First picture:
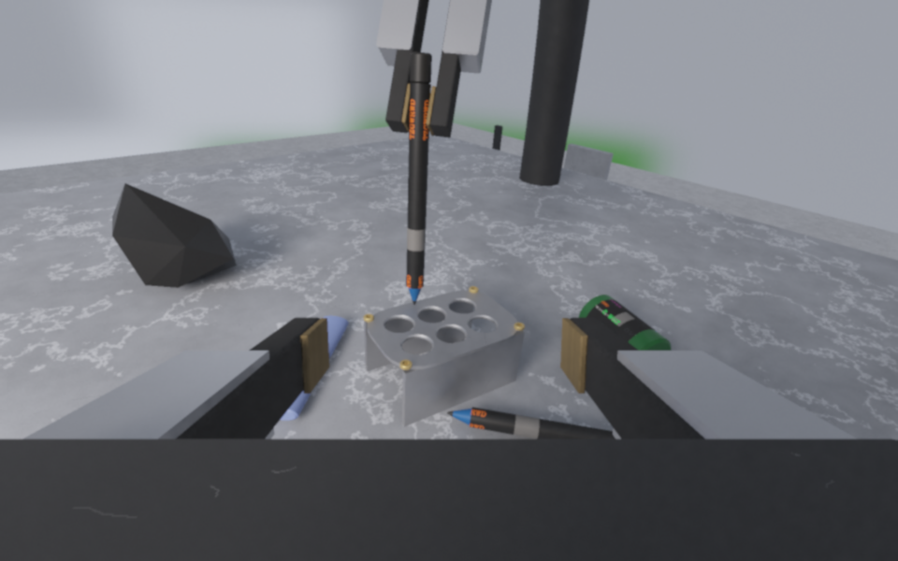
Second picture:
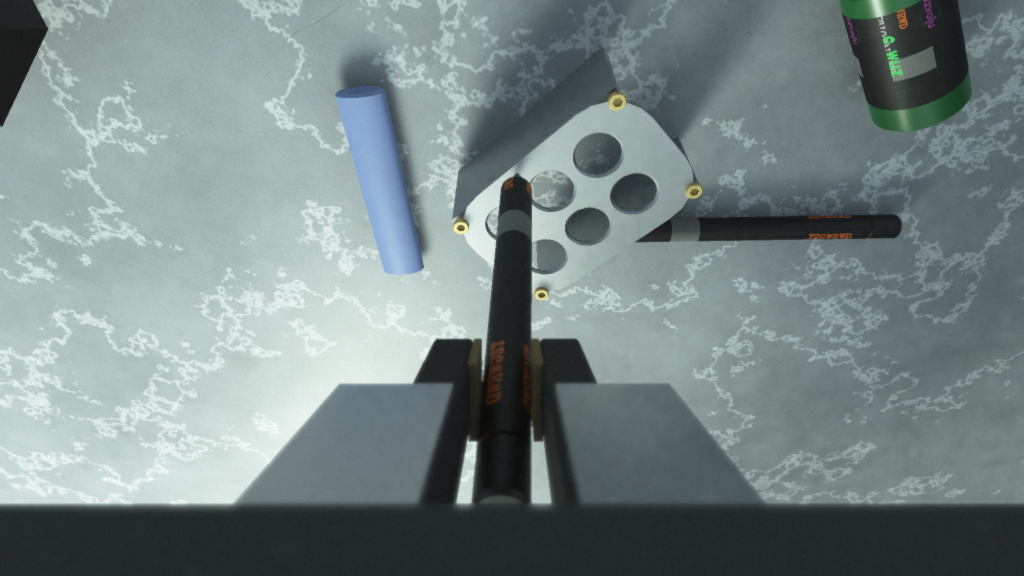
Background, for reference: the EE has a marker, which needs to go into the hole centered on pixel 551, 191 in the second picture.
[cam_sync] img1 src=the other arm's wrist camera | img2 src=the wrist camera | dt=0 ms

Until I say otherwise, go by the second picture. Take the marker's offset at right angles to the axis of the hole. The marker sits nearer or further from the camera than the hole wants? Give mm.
Nearer, 8.8 mm.
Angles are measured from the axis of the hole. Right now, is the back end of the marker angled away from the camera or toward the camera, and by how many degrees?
Toward the camera, 6 degrees
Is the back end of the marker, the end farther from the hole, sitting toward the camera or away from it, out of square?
Toward the camera
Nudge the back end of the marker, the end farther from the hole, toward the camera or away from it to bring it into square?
Away from it
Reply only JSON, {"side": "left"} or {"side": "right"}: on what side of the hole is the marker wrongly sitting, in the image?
{"side": "left"}
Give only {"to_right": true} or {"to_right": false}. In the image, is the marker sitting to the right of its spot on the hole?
{"to_right": false}
